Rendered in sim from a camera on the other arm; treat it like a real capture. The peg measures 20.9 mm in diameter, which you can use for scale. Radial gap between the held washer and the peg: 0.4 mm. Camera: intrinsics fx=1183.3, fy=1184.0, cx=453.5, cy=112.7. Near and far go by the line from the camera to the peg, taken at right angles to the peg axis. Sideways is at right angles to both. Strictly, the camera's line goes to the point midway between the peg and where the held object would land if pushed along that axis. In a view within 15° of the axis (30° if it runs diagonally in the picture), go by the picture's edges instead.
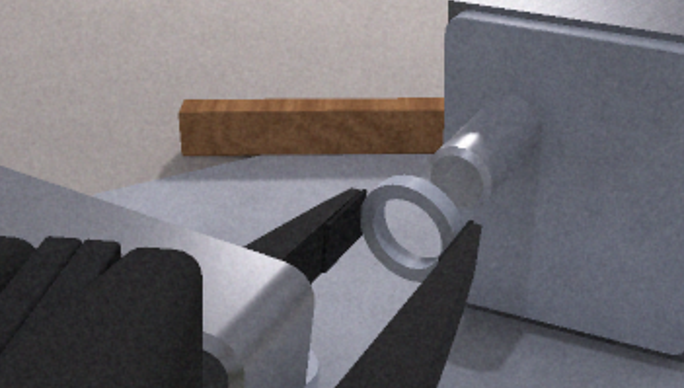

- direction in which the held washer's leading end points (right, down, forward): [0.48, -0.41, 0.78]
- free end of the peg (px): (456, 181)
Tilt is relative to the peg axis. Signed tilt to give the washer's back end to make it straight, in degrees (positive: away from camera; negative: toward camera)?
-5.9°
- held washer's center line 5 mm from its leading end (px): (409, 232)
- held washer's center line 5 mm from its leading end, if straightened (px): (410, 231)
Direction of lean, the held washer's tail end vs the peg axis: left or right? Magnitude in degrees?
left, 1.4°
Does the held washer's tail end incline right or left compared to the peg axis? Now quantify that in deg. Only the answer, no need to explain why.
left, 1.4°
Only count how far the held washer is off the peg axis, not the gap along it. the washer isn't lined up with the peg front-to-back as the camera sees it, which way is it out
back, away from the camera
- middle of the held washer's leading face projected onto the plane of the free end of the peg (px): (451, 189)
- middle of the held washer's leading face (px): (418, 223)
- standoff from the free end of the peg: 22.6 mm
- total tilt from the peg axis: 6.1°
